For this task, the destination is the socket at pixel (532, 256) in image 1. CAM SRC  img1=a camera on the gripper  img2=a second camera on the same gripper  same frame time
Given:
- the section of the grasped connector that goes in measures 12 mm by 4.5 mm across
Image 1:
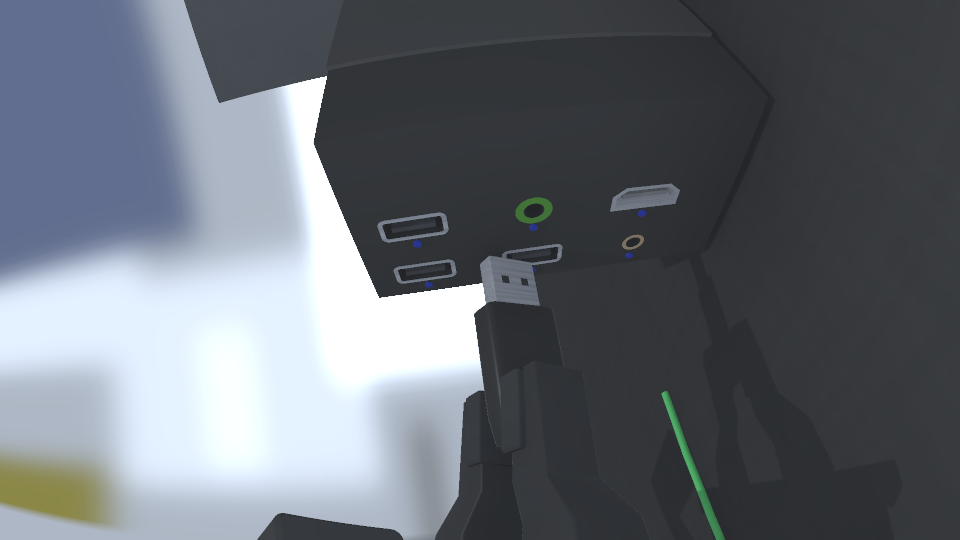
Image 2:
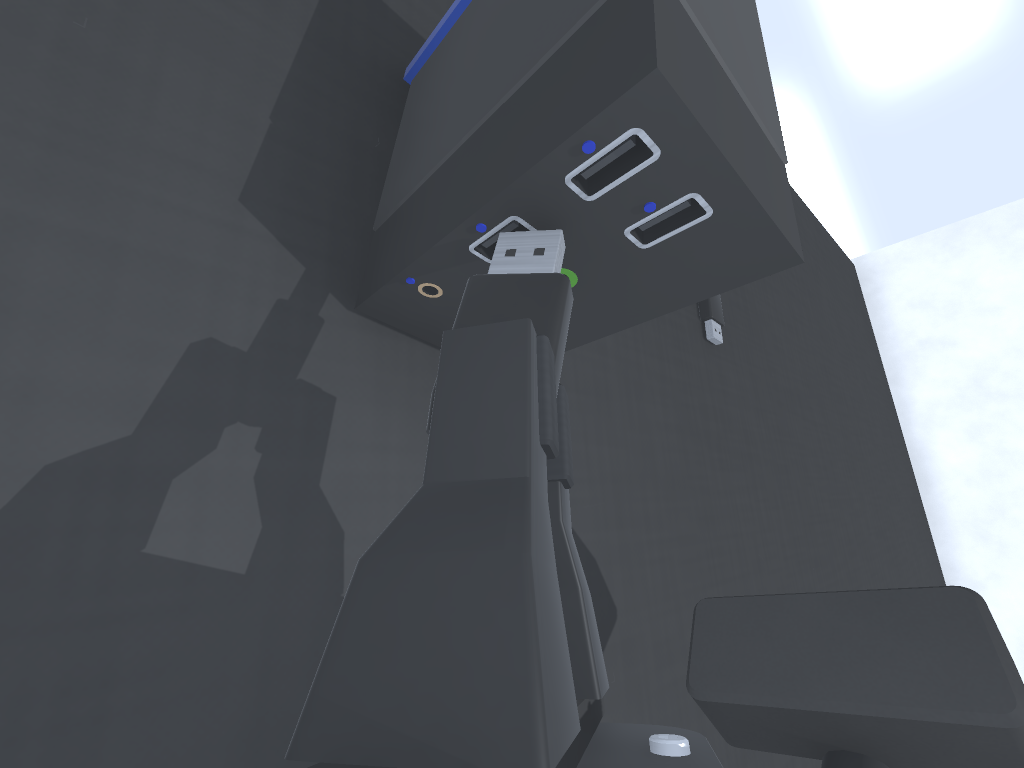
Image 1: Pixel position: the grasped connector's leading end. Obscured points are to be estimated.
(505, 262)
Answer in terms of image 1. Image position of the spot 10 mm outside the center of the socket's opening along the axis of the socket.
(540, 291)
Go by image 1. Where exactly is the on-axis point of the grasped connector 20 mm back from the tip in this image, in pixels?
(519, 343)
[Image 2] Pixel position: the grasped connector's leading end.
(532, 239)
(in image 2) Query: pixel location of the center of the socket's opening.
(502, 241)
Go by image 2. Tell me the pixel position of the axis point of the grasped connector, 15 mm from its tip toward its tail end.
(517, 300)
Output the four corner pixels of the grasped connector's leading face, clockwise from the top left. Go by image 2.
(499, 231), (562, 228), (565, 247), (505, 249)
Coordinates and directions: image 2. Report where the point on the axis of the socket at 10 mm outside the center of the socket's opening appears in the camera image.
(497, 283)
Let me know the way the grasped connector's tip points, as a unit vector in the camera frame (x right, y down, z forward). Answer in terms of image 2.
[0.19, -0.85, 0.49]
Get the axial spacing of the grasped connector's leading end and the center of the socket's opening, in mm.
2.1 mm
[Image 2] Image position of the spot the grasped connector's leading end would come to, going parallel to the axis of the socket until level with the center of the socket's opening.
(533, 230)
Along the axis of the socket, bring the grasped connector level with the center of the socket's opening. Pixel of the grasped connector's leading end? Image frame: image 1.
(504, 255)
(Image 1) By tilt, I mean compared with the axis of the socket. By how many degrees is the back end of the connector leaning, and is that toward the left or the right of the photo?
1.6°, toward the left.
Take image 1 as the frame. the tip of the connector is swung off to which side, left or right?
right
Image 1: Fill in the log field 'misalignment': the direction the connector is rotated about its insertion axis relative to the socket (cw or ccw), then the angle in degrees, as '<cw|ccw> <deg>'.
cw 33.1
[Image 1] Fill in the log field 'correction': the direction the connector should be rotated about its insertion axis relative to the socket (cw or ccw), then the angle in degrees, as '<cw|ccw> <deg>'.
ccw 33.1
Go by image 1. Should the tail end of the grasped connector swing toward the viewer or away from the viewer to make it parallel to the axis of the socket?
toward
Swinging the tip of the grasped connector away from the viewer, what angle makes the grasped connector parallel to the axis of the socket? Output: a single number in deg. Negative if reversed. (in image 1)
8.7
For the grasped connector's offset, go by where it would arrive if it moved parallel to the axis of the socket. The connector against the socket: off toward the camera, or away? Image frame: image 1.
toward the camera
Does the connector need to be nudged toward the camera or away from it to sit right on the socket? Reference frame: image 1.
Away from it
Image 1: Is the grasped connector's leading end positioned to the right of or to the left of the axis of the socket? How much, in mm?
left, 6.4 mm
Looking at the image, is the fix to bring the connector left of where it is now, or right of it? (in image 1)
The fix is to bring it right.
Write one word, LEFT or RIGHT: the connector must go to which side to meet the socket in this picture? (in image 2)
LEFT
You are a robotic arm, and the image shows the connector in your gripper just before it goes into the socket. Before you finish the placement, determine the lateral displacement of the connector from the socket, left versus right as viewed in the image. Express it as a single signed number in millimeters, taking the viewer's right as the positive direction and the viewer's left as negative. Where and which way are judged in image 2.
+5.8 mm
